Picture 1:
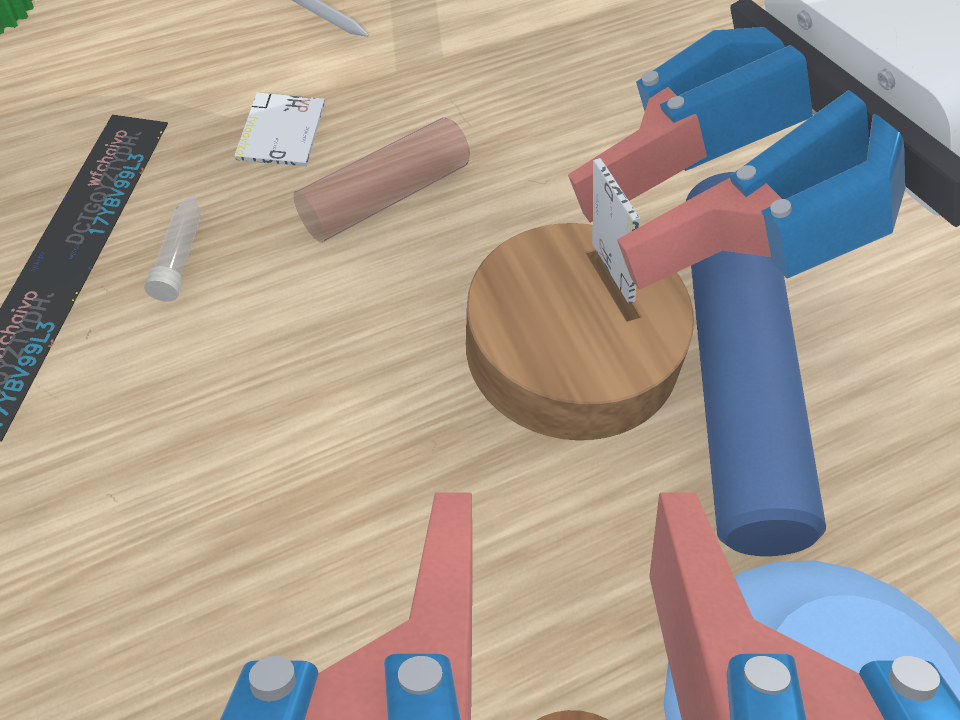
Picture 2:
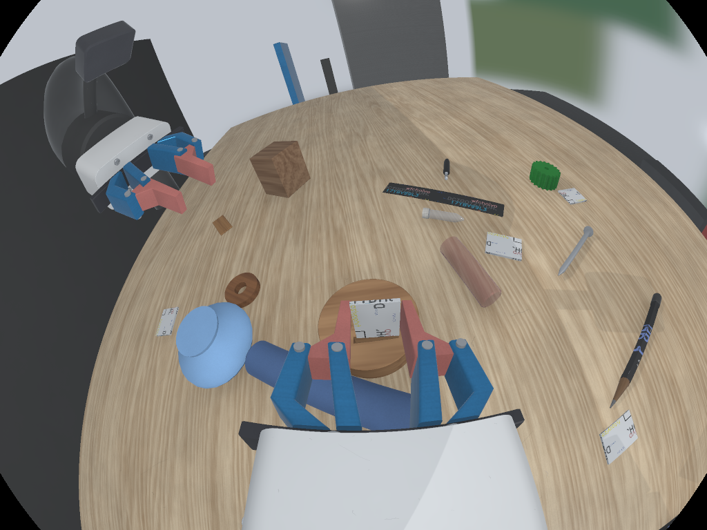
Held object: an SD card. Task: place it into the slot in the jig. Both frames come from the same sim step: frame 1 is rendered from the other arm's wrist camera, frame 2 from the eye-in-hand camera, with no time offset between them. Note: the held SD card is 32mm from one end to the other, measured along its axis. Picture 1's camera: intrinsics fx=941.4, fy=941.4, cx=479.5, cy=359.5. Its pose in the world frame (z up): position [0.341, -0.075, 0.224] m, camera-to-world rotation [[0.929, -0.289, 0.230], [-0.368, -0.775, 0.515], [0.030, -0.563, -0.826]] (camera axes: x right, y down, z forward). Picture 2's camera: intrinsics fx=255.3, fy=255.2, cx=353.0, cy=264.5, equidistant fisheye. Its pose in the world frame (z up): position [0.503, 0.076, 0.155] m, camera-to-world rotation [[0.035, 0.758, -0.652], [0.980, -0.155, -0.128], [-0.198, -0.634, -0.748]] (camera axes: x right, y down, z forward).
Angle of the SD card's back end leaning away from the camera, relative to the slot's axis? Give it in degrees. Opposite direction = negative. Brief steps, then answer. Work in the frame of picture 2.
If it were straight, the SD card would be seen about 25° from end-on
It's seen about 30° from end-on
Its back end leans 30 - 25 = 5° further from the camera, so its lower end points nearer to the camera
Answer: 5
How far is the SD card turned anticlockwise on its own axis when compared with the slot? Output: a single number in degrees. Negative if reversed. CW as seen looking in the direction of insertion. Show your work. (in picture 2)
Across its lower end, its midline runs from (356, 336) to (399, 334)
Matched to the slot, that would run from (356, 337) to (398, 333)
So it's rolled about 2° clockwise
Answer: -2
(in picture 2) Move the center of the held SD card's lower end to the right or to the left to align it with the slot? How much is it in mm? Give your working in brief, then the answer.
Lower end at (377, 335), slot at (375, 337)
Gap along the axis ≈ 2.9 mm
Pushed straight in, it lands at (378, 337)
Its miss has a component of 2.6 px to the right
Scale that way ≈ 1.74 px/mm
Offset = 2.6 / 1.74 = 1.5 mm
Answer: Left, 1.5 mm
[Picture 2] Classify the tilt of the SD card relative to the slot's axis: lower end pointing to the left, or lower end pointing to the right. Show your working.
Lower end at (377, 335)
30 mm back along its center line: (375, 303)
If it were straight, that would be at (370, 309)
The difference has a component of 6.4 px to the right
At about 2.13 px/mm, that's 6.4 / 2.13 = 3.0 mm
Its back end leans asin(3.0 / 30) = 6° that way, so its lower end points to the left
Answer: Left
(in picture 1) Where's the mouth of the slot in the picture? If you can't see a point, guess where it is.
(612, 283)
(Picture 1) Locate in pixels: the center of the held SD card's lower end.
(613, 272)
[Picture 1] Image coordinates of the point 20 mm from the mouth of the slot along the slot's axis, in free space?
(623, 235)
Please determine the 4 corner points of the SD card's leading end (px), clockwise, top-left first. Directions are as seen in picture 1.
(592, 245), (599, 242), (635, 301), (628, 304)
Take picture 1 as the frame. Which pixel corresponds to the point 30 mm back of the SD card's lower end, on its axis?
(615, 193)
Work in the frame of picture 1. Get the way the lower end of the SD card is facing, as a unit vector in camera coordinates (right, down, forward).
[0.09, 0.59, 0.80]
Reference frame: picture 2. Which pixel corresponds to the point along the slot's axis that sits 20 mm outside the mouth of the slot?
(370, 321)
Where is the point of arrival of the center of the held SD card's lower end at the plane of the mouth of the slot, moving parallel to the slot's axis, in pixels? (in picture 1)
(611, 279)
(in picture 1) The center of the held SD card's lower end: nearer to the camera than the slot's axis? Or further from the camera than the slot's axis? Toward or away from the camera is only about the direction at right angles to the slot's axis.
Further
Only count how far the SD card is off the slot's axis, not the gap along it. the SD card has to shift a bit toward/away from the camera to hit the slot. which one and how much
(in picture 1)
toward, 1.6 mm
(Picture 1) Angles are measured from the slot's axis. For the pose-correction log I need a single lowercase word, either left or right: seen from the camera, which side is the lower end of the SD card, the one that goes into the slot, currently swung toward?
right
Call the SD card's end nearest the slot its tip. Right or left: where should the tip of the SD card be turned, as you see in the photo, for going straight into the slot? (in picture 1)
left
